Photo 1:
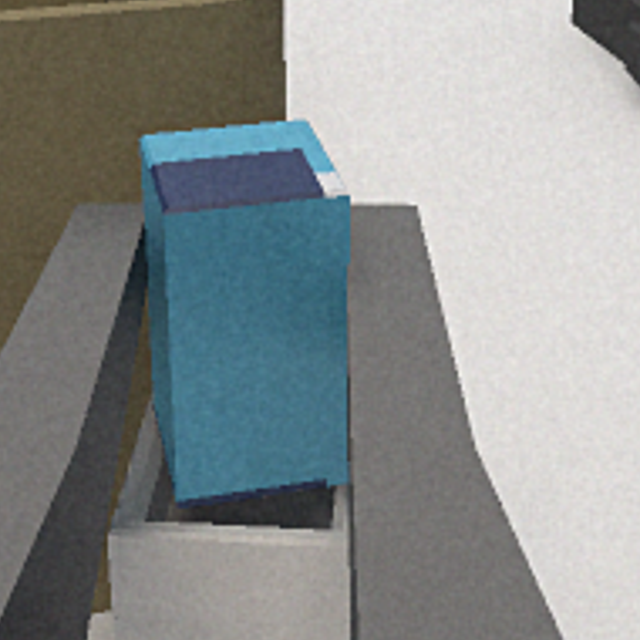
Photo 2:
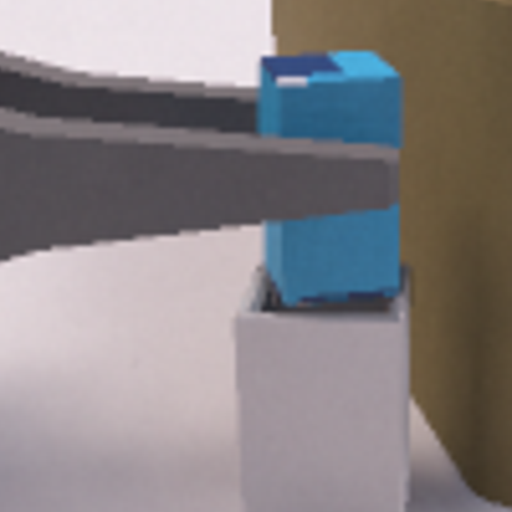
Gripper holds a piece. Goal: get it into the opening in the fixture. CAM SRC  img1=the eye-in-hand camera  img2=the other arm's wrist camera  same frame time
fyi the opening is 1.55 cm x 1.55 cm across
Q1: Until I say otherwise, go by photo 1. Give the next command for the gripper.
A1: Twist the piece 18° clockwise, as seen from its upper end. Then guide it straight in.
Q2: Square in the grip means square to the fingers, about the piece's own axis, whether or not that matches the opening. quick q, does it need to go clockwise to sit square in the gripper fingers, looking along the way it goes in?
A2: yes
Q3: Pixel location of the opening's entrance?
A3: (248, 460)
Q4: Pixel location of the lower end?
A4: (248, 448)
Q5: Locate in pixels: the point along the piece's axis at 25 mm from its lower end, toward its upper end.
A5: (241, 189)
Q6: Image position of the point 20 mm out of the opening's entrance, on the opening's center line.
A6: (242, 257)
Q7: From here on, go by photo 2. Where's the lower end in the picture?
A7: (329, 282)
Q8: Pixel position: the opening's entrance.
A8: (325, 289)
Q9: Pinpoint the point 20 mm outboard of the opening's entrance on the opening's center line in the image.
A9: (322, 134)
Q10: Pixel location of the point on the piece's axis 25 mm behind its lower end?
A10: (327, 86)
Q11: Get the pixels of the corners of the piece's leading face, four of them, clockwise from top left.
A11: (267, 269), (369, 261), (394, 296), (286, 306)
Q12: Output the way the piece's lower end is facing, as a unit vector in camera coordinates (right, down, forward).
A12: [0.03, 0.91, 0.42]
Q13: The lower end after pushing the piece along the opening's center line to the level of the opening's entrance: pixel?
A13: (329, 289)
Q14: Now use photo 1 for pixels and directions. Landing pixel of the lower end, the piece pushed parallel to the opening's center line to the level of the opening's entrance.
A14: (248, 457)
